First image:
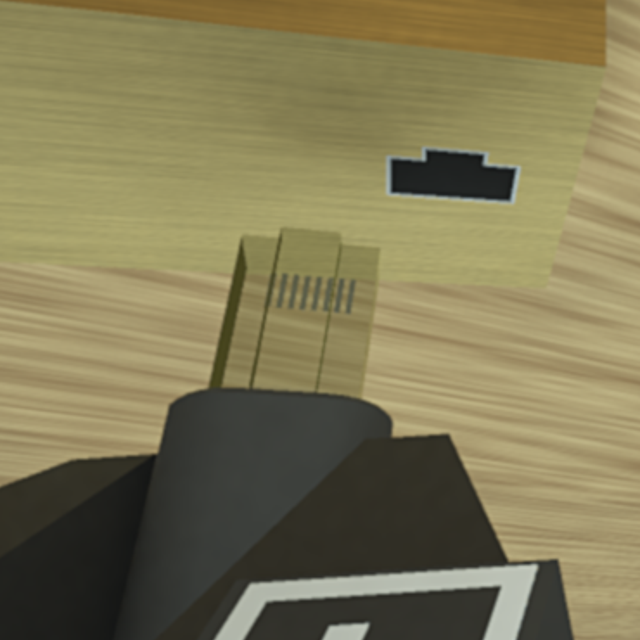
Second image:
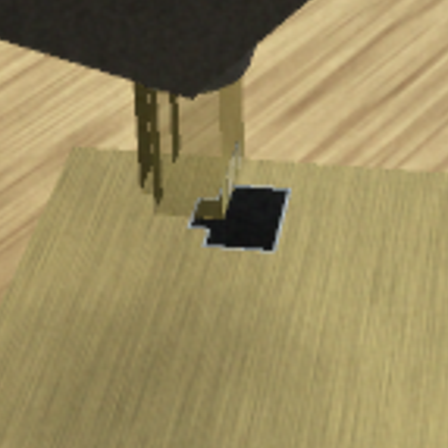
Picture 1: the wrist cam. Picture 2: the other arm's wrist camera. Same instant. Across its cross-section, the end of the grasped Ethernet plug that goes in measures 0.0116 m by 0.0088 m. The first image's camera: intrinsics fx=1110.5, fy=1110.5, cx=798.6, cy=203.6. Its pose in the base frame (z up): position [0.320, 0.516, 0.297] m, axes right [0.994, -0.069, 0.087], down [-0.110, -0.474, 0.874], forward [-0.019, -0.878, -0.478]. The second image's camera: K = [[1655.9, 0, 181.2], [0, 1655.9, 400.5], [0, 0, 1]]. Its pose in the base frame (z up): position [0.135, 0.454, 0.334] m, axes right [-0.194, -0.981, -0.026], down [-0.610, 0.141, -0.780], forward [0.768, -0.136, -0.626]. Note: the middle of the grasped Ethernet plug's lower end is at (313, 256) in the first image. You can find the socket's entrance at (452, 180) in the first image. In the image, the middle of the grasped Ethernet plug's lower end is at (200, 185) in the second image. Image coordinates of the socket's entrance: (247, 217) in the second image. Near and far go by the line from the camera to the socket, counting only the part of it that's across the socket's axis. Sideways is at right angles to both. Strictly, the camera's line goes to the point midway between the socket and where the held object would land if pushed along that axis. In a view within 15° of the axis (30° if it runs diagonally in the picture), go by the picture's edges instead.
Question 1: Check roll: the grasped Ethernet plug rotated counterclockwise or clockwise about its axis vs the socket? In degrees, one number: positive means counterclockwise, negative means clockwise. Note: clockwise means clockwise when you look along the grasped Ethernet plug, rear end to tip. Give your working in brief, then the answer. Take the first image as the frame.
Across its tip, its midline runs from (245, 249) to (380, 262)
Matched to the socket, that would run from (245, 250) to (380, 261)
So it's rolled about 2° clockwise
Final answer: -2

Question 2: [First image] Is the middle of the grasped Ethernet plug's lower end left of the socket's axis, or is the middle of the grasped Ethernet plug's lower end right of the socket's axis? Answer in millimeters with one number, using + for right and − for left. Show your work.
Tip at (313, 256), socket at (452, 180)
Gap along the axis ≈ 10.9 mm
Pushed straight in, it lands at (327, 156)
Its miss has a component of 127.2 px left
Scale that way ≈ 10.67 px/mm
Offset = 127.2 / 10.67 = 11.9 mm
Final answer: -11.9

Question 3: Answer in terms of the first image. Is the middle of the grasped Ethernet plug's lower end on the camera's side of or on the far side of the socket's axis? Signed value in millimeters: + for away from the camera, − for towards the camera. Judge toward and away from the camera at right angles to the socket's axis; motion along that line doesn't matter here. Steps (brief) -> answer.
The first image: tip at (313, 256), socket at (452, 180)
The second image: tip at (200, 185), socket at (247, 217)
Let g be the gap along the axis, d the offset away from the first image's camera, and s the offset to the right in the first image
s ≈ -11.9 mm
In the first image it looks 7.9 mm out along the axis: 0.87 g + 0.5 d + 0.03 s = 7.9
In the second image it looks -4.6 mm across the axis (right is positive): 0.98 d + 0.2 s = -4.6
Solving: g = 10.8 mm, d = -2.3 mm
Final answer: -2.3
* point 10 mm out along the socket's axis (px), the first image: (446, 268)
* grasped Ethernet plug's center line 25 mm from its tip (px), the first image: (264, 529)
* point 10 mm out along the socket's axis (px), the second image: (247, 135)
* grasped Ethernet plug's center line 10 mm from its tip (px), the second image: (197, 96)
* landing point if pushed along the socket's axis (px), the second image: (202, 276)

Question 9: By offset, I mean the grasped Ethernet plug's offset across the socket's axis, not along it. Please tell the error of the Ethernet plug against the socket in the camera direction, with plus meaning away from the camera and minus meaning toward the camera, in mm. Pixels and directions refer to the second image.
-11.2 mm

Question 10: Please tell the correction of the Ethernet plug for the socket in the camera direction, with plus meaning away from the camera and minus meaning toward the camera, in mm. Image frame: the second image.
+11.2 mm
